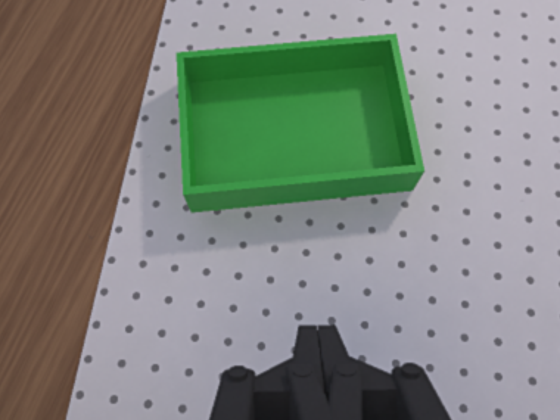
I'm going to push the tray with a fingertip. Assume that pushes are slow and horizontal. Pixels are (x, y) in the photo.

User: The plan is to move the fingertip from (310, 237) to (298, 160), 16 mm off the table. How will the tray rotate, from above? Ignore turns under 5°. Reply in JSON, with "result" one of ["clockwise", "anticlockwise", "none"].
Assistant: {"result": "none"}
